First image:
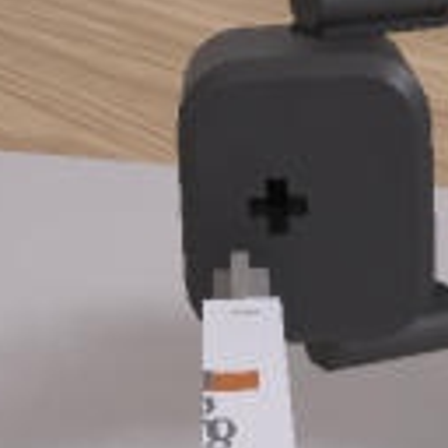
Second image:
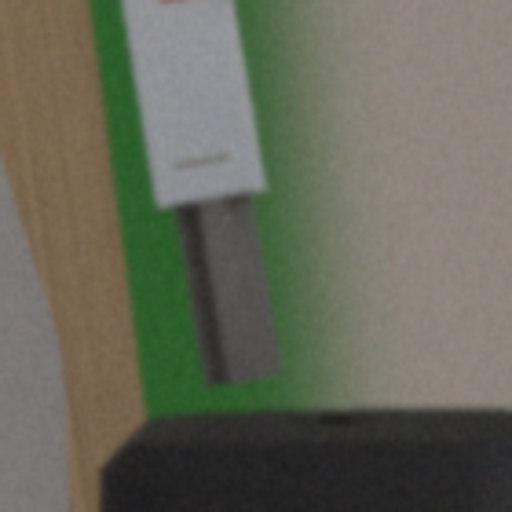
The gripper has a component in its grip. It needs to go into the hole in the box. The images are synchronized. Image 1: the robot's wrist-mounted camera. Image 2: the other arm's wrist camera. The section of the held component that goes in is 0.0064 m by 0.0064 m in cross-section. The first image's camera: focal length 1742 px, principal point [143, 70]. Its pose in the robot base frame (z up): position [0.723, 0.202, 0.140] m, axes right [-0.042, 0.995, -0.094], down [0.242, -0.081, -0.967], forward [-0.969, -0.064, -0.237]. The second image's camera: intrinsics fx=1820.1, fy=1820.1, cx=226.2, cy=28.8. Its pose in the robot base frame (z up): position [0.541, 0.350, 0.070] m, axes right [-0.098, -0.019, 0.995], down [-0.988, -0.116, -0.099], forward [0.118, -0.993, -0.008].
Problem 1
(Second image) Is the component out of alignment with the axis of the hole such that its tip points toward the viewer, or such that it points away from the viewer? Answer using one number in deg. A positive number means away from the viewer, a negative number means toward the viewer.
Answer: 0
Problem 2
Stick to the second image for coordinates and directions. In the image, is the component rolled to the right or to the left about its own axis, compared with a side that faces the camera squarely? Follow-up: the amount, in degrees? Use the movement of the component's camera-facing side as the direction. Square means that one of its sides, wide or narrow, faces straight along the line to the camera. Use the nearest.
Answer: Left, 3°
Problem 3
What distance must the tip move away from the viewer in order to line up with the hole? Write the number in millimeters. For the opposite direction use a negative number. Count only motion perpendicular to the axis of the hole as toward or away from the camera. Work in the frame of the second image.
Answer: -4.9
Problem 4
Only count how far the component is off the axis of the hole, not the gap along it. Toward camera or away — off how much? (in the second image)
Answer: 4.9 mm away from the camera.
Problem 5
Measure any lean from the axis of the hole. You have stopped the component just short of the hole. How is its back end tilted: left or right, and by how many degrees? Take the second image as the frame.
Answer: Left, 9°
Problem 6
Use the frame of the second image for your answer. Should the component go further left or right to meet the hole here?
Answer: right
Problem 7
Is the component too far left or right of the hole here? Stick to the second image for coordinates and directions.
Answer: left
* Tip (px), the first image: [240, 276]
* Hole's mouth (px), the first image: [277, 206]
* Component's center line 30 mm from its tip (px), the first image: [246, 403]
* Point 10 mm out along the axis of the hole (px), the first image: [280, 228]
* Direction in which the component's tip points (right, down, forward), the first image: [0.03, -0.31, 0.95]
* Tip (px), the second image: [243, 379]
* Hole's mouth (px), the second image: [335, 419]
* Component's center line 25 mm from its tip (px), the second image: [192, 81]
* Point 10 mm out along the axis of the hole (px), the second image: [331, 292]
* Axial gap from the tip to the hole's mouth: 2.9 mm
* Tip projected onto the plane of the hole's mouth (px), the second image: [244, 415]
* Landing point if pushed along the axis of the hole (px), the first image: [240, 269]
